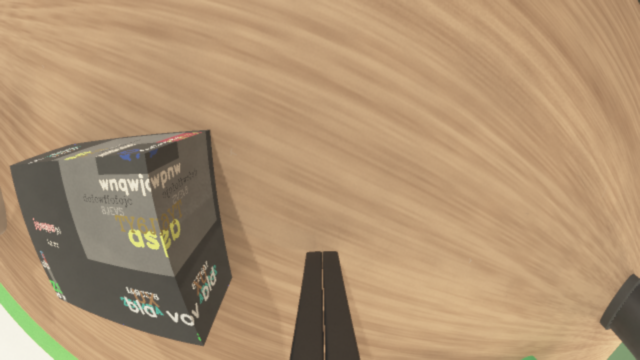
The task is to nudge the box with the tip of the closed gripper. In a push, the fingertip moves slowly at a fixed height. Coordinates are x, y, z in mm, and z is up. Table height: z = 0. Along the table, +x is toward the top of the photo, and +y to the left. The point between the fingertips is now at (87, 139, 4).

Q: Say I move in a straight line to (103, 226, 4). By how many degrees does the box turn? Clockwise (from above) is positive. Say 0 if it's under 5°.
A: 0
